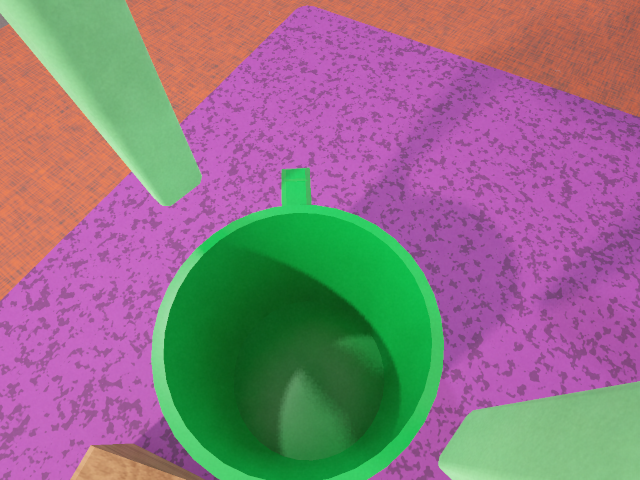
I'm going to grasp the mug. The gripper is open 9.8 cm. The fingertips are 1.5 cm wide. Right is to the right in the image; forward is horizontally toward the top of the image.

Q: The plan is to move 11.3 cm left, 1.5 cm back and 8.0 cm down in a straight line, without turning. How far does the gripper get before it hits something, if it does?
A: About 3.0 cm
